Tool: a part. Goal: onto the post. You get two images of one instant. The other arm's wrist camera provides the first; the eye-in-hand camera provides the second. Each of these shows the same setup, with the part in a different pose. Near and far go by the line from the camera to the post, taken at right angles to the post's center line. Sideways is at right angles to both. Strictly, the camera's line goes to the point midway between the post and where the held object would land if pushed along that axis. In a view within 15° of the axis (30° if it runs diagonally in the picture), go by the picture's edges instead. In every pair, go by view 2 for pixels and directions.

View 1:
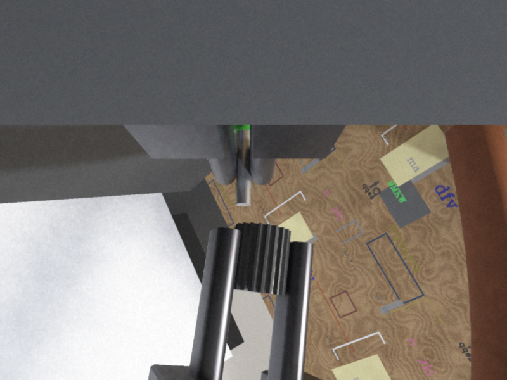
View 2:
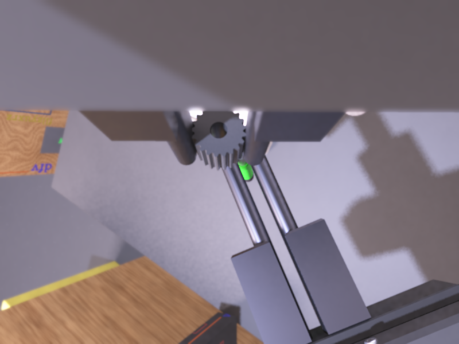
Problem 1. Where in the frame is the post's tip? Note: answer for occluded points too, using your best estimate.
(237, 147)

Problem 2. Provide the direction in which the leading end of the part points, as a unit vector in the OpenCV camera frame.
[0.00, 0.22, 0.98]

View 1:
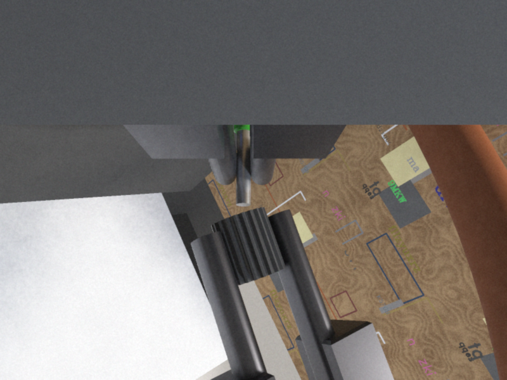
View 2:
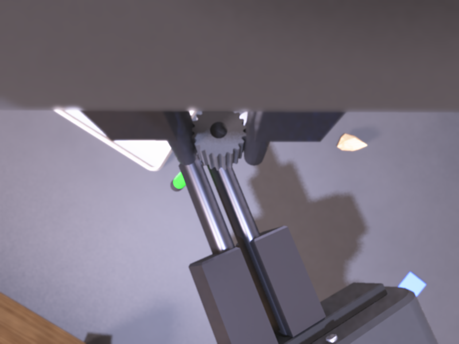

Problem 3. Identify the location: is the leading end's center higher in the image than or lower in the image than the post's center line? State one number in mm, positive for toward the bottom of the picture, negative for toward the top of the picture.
0.1

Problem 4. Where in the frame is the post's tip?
(212, 149)

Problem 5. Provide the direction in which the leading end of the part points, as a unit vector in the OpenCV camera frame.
[0.00, 0.22, 0.98]

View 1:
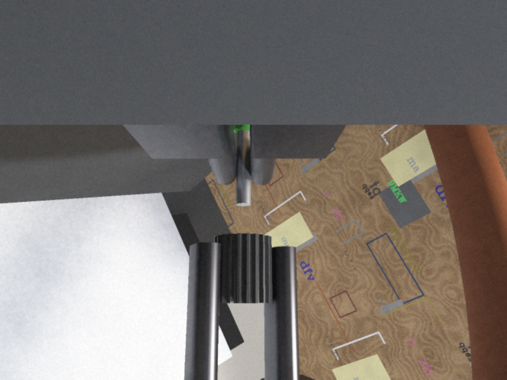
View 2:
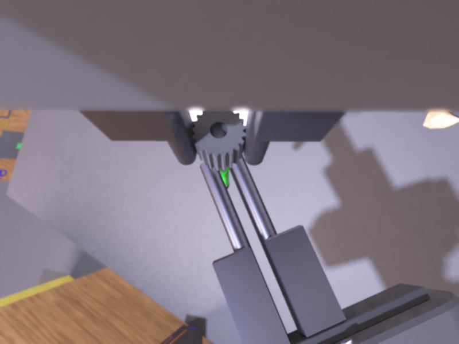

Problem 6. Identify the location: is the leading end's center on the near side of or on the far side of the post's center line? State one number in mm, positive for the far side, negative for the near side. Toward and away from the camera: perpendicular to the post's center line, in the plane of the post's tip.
0.0

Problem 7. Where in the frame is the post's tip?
(220, 154)

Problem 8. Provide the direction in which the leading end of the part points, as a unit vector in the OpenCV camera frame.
[0.00, 0.22, 0.98]

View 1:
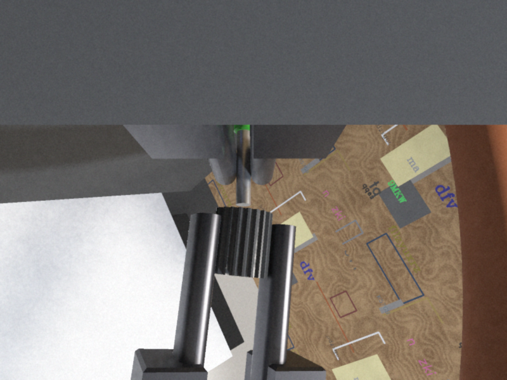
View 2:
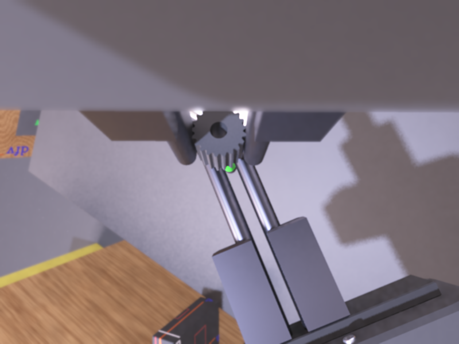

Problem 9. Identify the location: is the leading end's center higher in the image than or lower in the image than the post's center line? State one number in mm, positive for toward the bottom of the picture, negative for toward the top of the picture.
2.5

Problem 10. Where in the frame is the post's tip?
(219, 143)

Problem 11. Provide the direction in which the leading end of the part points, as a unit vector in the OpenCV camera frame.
[0.00, 0.22, 0.98]

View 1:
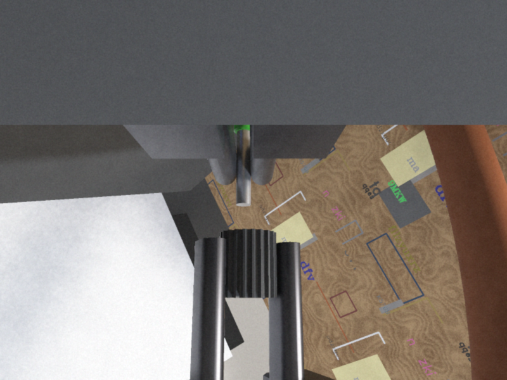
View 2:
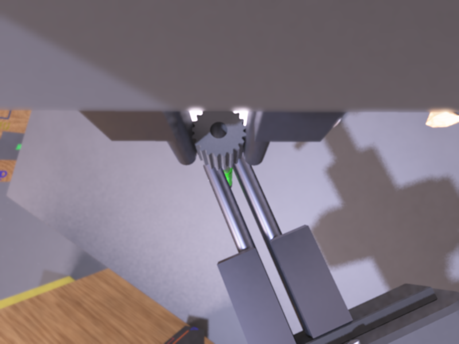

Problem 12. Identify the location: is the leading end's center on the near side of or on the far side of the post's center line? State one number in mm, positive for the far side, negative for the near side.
0.3

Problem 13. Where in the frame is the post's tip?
(224, 154)

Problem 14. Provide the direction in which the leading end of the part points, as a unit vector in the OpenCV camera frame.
[0.00, 0.22, 0.98]

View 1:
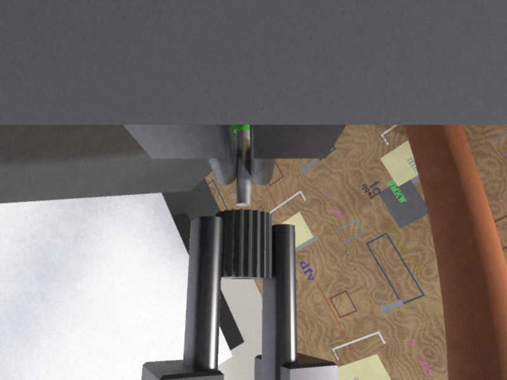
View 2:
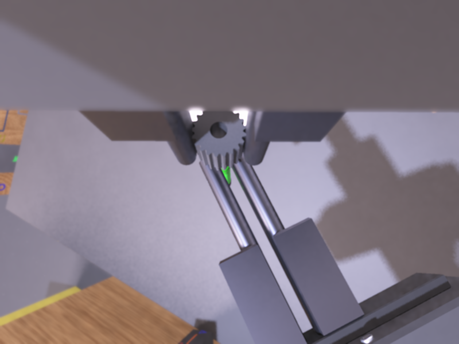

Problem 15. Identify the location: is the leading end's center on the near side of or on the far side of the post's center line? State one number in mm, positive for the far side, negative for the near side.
-0.3

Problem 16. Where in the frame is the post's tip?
(220, 149)

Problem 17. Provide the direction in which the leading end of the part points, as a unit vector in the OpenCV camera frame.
[0.00, 0.22, 0.98]
